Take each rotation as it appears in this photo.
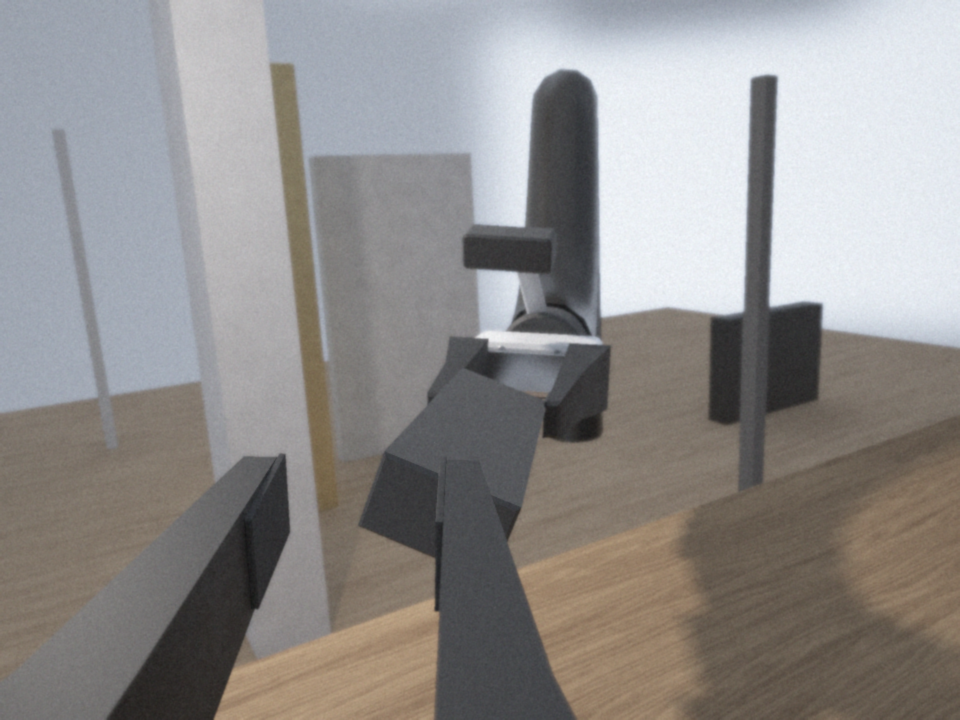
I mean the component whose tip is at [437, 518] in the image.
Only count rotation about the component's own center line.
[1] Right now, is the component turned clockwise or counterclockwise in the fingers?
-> Clockwise
